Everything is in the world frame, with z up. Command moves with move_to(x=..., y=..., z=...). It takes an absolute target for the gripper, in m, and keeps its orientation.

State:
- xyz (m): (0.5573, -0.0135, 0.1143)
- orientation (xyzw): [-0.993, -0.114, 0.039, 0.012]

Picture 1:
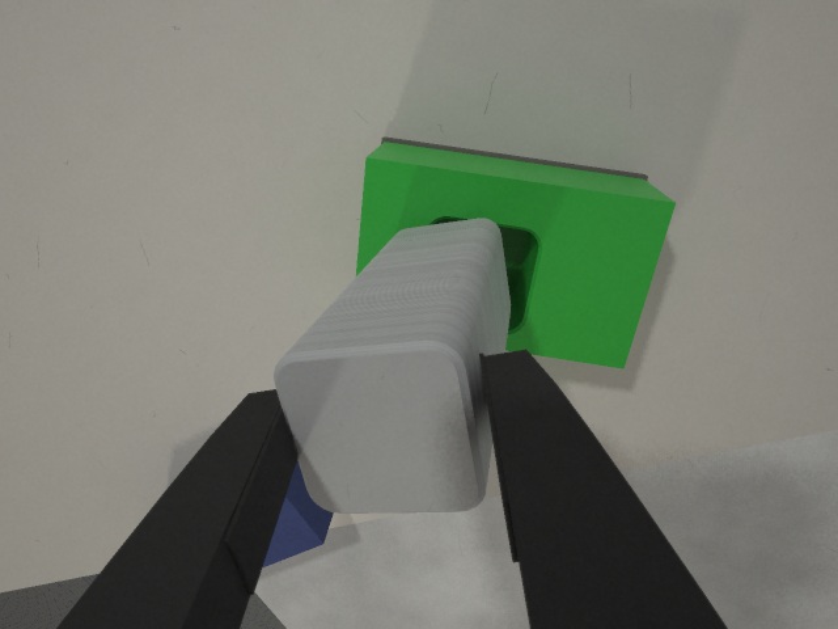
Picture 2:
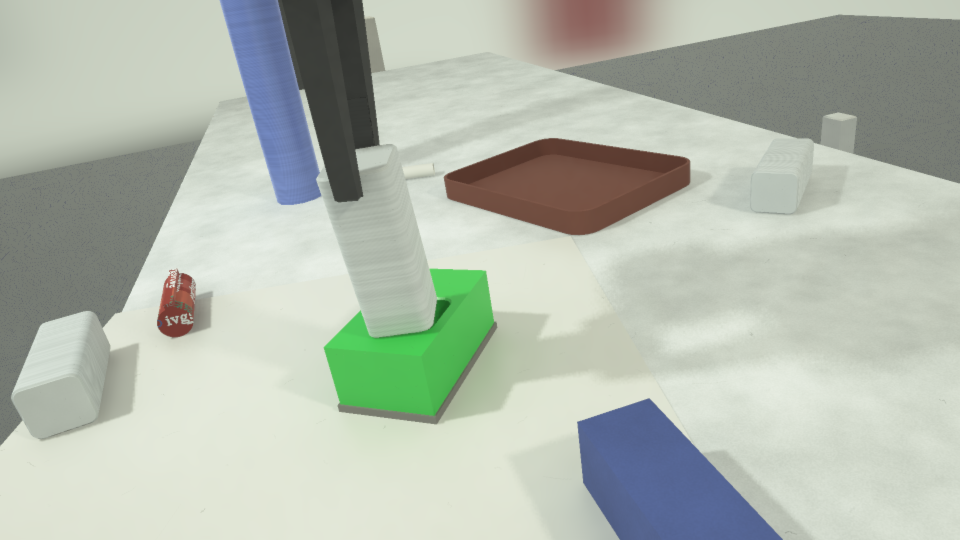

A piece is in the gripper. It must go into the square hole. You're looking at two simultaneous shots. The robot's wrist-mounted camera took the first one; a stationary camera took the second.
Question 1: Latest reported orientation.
[-0.993, -0.114, 0.039, 0.012]
